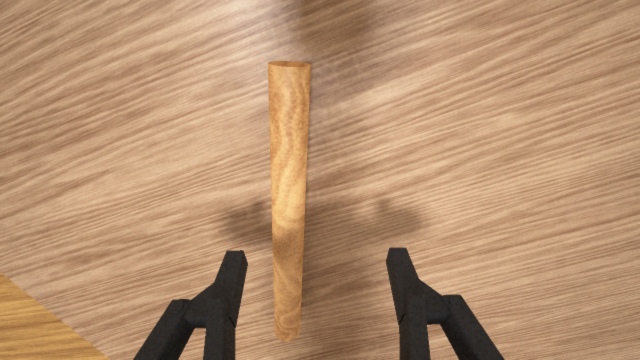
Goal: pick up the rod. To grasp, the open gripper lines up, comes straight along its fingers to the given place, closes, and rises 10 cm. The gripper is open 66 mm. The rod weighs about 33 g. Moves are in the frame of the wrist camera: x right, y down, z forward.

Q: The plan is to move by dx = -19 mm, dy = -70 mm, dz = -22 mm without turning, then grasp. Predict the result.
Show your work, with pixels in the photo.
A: Open fingertips: (184, 93) and (352, 90)
Their height above the table: 33 mm
Way in: clear.
Between the pads: nothing. They close 12 mm short of it.
Answer: The fingers miss it, and close on air.
